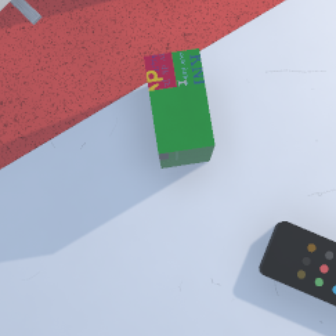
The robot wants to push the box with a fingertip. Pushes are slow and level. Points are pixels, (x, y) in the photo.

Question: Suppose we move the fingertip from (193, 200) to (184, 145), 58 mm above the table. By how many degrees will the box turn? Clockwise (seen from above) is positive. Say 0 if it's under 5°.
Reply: 0
